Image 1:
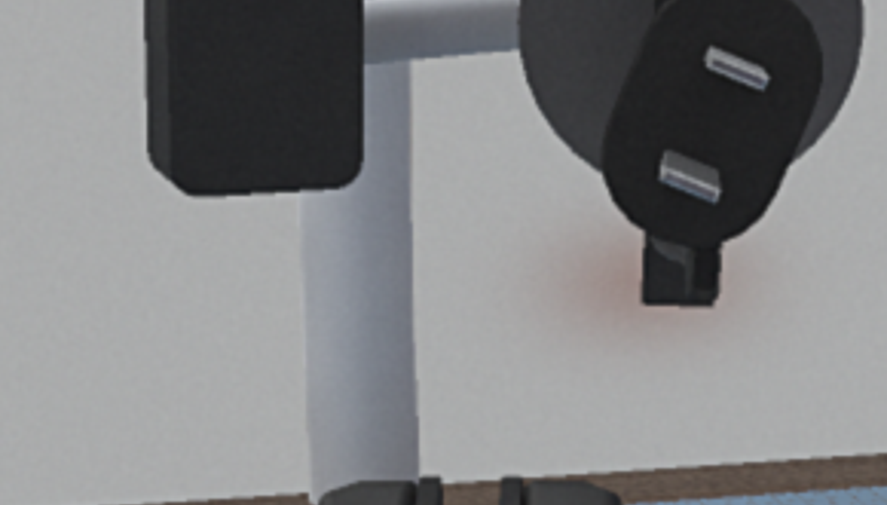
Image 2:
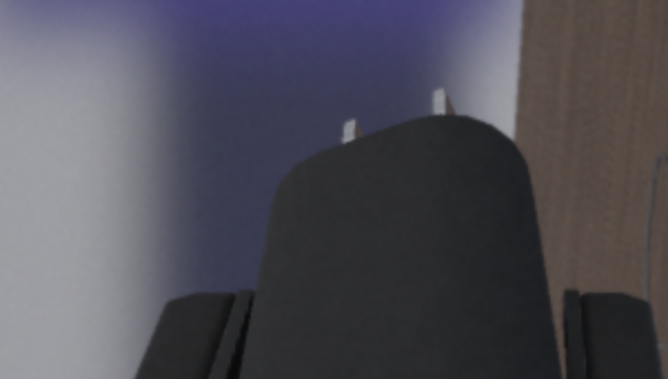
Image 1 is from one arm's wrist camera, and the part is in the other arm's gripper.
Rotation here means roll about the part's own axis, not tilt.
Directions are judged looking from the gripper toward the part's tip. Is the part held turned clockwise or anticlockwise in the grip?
Anticlockwise
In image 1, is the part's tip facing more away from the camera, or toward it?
Toward
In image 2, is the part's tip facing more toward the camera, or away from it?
Away
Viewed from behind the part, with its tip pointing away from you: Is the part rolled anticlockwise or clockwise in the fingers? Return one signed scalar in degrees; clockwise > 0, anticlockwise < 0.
-20
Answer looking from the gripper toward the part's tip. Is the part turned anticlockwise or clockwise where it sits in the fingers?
Anticlockwise
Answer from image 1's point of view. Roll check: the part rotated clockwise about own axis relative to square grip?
Yes
